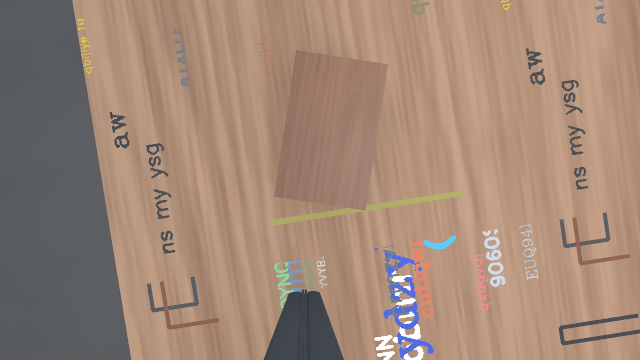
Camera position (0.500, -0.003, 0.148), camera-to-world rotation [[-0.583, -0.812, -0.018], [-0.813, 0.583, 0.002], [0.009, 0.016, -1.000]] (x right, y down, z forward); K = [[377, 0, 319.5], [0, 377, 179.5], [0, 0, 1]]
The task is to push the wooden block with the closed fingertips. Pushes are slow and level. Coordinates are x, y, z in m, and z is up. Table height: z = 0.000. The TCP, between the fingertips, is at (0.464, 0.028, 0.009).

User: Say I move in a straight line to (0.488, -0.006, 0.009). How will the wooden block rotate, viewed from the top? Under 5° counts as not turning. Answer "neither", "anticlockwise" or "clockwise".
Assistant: anticlockwise

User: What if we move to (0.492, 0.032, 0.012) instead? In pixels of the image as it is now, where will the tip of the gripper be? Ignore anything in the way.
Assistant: (252, 247)
